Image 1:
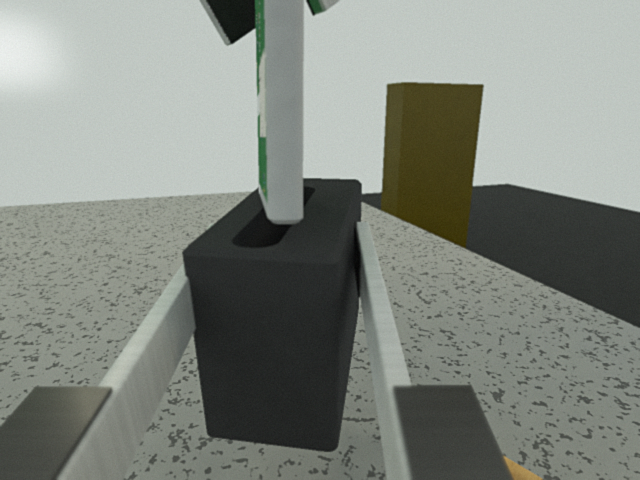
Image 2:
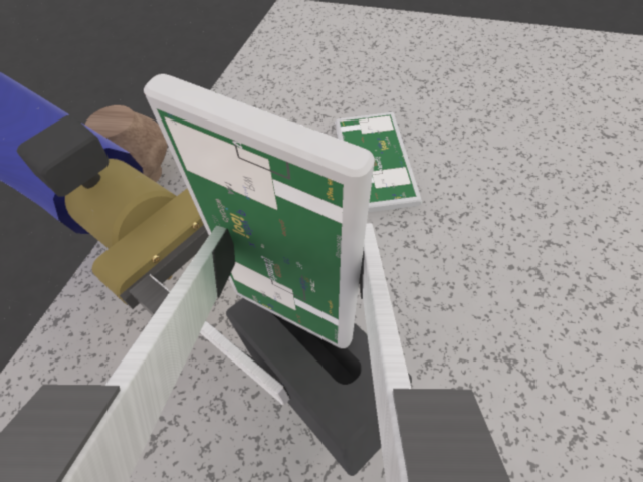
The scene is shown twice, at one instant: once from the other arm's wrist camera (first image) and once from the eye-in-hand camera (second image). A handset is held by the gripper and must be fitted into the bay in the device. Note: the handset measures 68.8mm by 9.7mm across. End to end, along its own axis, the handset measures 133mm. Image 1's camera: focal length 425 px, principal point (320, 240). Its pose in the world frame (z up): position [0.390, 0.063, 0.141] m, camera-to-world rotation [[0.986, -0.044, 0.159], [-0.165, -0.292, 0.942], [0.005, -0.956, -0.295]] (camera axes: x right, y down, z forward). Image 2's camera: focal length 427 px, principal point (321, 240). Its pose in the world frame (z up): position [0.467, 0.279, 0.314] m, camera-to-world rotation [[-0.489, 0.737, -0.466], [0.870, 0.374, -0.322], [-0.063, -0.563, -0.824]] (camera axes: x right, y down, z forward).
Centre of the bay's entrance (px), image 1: (281, 210)
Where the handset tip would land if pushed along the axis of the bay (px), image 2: (292, 317)
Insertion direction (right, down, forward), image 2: [0.11, 0.61, 0.79]
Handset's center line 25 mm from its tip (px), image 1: (275, 130)
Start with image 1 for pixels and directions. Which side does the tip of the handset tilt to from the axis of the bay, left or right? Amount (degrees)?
2 degrees left
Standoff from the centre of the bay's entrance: 4.9 mm
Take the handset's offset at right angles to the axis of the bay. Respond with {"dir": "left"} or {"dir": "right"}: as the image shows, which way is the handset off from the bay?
{"dir": "left"}
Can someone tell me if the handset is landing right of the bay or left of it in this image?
It's landing left of it.
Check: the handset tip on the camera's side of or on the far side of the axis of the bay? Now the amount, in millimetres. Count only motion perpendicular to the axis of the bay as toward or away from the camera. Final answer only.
9.7 mm to the camera's side
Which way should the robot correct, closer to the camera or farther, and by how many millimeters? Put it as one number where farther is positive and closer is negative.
+9.7 mm
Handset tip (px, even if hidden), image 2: (291, 313)
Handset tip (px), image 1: (276, 205)
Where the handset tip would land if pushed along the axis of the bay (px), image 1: (277, 218)
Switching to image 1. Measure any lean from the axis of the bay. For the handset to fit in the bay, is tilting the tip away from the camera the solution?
Yes
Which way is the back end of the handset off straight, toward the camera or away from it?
Away from the camera, by 7°.
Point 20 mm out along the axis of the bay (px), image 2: (300, 310)
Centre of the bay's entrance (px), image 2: (306, 328)
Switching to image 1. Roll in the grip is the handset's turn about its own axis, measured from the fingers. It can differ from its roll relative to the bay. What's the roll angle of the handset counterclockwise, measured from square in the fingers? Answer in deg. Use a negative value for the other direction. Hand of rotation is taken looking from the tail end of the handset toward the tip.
-28
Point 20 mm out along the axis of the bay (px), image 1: (278, 156)
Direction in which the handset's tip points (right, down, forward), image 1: [-0.01, 0.97, 0.23]
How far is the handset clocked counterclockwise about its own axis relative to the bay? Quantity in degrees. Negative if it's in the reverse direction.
20
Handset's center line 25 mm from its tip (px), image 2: (287, 293)
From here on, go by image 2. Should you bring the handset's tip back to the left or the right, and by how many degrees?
The right, 3°
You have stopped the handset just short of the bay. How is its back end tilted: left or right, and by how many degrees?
Right, 3°
